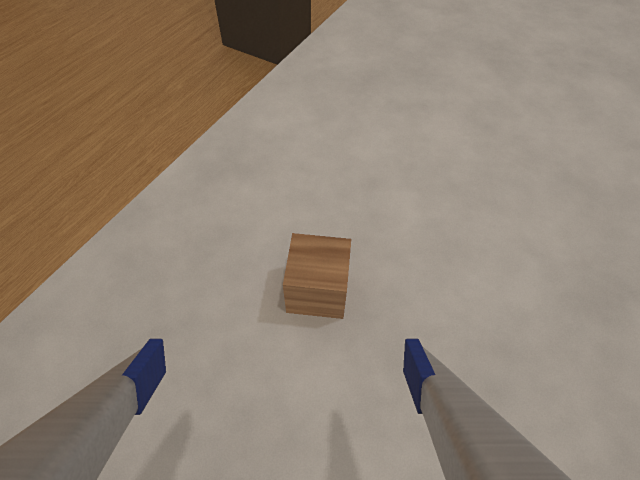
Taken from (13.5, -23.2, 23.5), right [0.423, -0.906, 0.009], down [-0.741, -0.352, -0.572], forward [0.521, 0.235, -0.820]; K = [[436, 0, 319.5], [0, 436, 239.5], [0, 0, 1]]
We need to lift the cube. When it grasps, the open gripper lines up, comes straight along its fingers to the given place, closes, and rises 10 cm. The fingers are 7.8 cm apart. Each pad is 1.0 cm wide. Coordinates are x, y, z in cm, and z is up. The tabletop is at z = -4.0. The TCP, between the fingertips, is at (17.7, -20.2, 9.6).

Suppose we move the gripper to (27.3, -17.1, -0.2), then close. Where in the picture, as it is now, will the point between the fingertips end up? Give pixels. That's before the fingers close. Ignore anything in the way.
(320, 258)

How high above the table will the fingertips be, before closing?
3.8 cm

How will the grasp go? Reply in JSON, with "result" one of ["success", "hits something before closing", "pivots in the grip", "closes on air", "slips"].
{"result": "success"}
